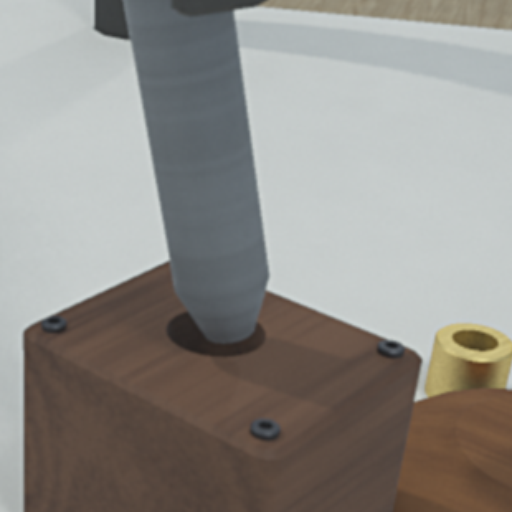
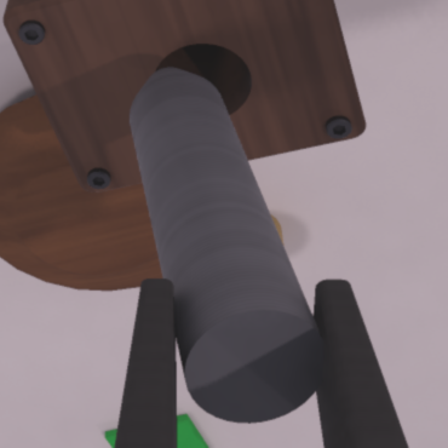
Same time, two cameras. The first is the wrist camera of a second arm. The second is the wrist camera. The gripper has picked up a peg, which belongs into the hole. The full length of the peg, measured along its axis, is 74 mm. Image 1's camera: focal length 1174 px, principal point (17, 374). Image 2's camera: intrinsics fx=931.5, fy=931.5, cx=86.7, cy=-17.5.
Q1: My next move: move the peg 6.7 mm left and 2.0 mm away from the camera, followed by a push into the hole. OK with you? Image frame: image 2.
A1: No. That move goes the wrong way. Swing the peg's rear end 9° left and 9° away from the camera, pivoting on its tip. Move the peg 6.7 mm right and 2.0 mm away from the camera. Then push it straight in.
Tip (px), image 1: (229, 331)
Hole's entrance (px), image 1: (215, 331)
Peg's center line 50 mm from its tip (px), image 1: (190, 78)
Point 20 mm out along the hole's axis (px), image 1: (224, 240)
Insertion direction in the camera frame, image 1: [0.01, 0.85, 0.52]
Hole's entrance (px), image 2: (202, 83)
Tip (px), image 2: (168, 88)
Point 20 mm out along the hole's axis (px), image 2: (205, 150)
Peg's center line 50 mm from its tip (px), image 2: (218, 246)
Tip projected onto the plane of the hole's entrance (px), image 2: (168, 76)
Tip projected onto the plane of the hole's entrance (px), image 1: (227, 349)

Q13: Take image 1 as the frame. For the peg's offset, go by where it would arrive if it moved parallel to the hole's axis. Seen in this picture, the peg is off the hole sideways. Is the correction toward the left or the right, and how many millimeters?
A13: Toward the left, 2.6 mm

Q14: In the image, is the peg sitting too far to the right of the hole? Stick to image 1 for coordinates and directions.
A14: Yes
